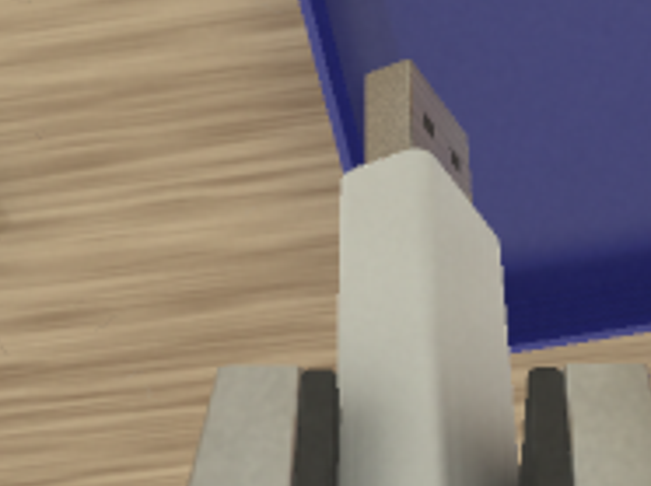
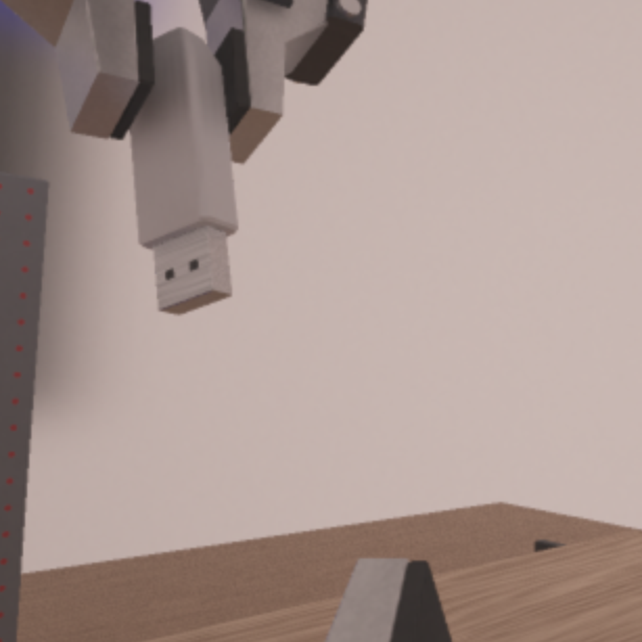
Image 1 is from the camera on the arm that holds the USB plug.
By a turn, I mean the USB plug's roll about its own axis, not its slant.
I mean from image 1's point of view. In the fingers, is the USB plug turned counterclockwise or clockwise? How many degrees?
26° counterclockwise

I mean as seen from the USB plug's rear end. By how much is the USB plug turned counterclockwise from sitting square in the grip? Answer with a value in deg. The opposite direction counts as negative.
+26
